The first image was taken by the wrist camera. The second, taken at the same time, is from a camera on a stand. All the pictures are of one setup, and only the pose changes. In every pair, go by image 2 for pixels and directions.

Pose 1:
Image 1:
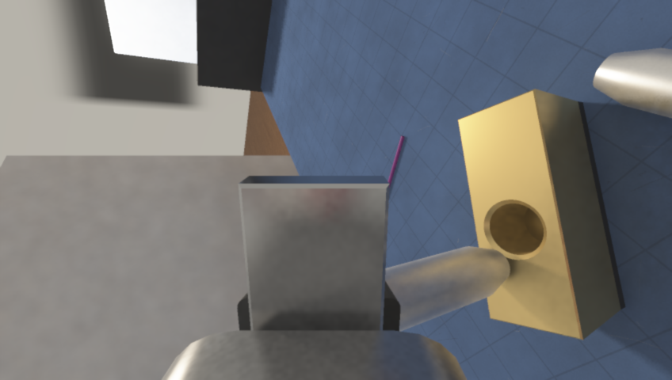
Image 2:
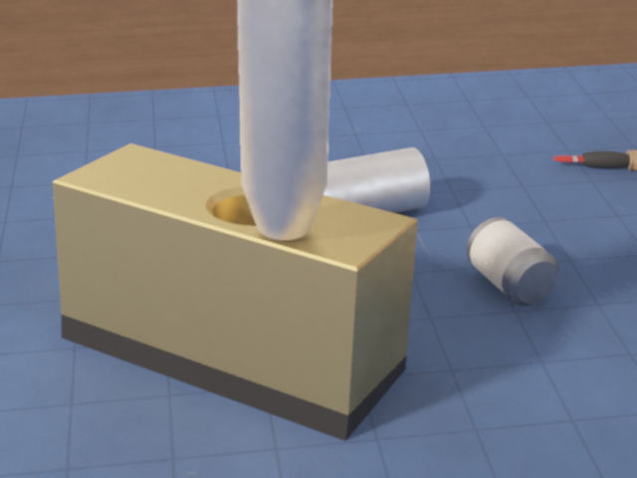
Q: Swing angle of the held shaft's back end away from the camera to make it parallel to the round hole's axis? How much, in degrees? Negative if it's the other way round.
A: 7.9

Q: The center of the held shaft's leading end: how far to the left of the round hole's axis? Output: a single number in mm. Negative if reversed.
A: -9.3
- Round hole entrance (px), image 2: (253, 205)
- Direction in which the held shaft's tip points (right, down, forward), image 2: [-0.02, 0.83, 0.56]

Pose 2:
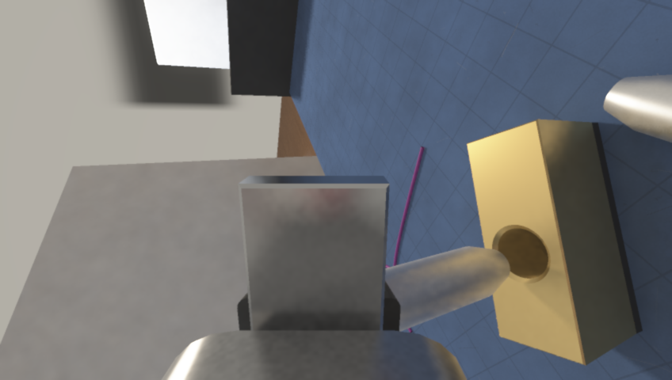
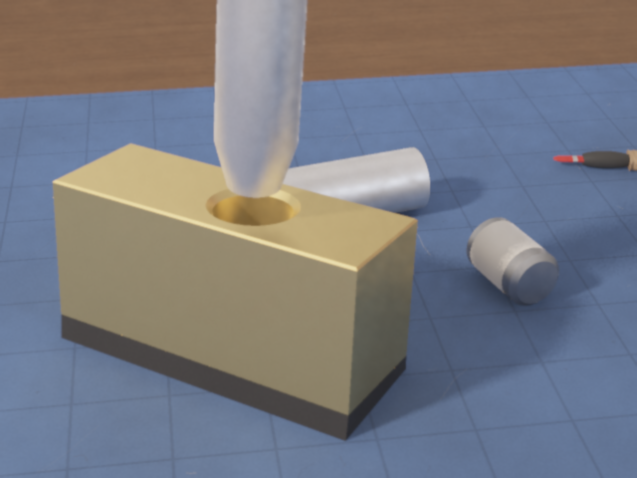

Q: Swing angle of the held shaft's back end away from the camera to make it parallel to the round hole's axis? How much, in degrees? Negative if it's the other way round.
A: 1.9

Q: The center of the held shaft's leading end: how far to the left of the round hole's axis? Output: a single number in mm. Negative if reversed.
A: -0.1
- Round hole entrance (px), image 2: (253, 205)
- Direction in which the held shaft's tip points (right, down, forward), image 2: [-0.07, 0.88, 0.47]

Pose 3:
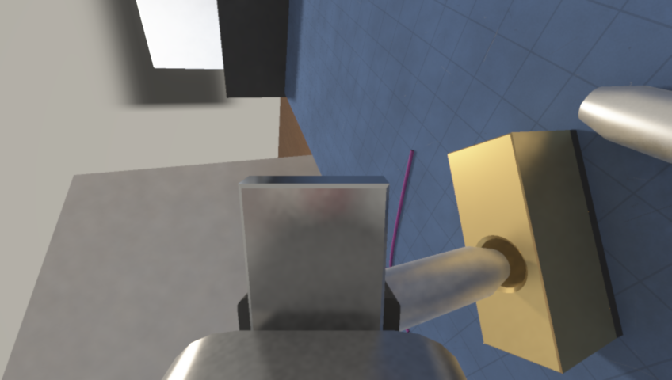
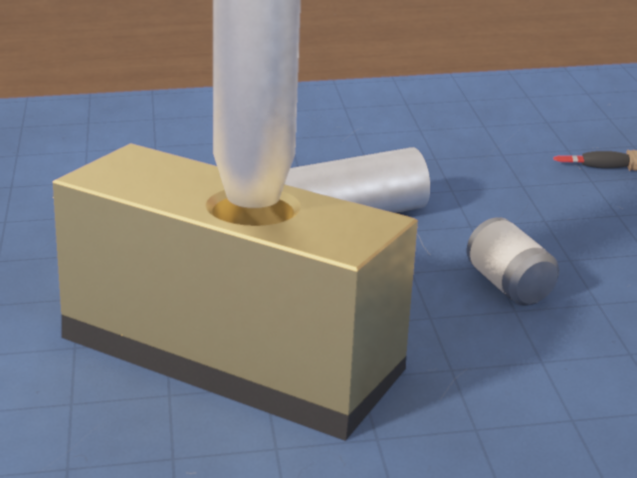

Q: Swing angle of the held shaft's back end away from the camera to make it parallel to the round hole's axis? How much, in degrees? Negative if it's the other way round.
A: 0.0

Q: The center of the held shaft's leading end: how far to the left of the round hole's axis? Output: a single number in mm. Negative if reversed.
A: 0.0
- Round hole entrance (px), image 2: (253, 205)
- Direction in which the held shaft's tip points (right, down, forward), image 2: [-0.04, 0.90, 0.44]
